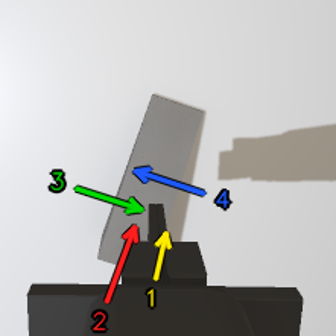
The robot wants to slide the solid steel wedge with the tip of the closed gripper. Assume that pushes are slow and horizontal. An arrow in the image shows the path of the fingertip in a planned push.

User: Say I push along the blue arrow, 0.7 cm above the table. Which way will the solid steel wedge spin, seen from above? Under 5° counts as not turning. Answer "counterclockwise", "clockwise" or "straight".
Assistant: counterclockwise
